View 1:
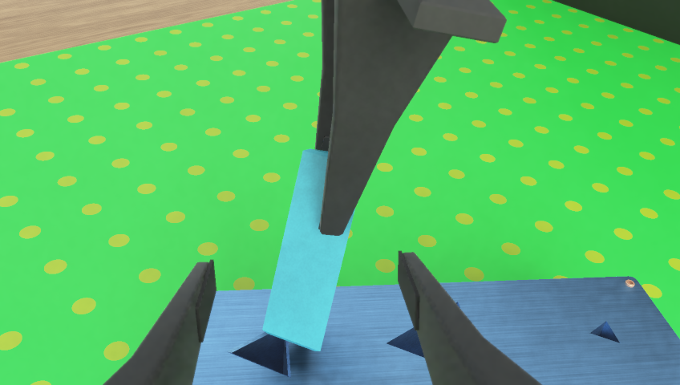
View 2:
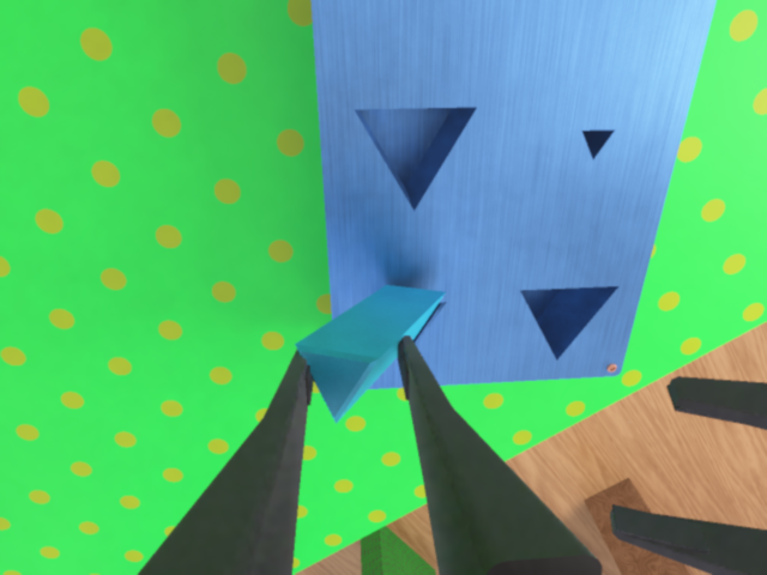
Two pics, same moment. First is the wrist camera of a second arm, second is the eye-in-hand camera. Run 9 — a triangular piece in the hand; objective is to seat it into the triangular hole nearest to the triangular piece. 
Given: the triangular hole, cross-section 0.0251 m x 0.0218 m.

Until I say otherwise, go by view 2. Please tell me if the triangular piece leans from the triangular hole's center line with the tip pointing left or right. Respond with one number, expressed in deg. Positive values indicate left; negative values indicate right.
-21

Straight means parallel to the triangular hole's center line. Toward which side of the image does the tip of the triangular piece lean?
Right

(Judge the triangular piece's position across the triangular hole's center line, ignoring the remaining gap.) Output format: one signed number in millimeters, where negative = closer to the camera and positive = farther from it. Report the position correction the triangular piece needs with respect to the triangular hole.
10.9

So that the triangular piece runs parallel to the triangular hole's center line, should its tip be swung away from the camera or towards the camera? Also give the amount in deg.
Towards, 19°

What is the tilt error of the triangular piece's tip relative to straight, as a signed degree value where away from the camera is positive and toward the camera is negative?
+19°
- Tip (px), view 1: [297, 337]
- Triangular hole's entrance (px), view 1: [268, 349]
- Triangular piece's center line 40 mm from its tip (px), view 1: [319, 241]
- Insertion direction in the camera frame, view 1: [-0.08, 0.80, 0.59]
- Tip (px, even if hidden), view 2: [415, 304]
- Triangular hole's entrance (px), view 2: [412, 320]
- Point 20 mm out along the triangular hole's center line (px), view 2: [418, 347]
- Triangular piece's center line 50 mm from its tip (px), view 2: [368, 346]
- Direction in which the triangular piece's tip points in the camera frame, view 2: [0.35, -0.23, 0.91]
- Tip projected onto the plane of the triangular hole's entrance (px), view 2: [413, 296]
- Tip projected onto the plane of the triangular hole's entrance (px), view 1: [296, 348]

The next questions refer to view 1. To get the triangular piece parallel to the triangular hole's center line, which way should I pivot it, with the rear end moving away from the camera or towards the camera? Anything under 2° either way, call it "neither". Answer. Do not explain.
Towards

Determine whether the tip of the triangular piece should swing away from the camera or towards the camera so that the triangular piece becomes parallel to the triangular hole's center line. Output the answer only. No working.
Away
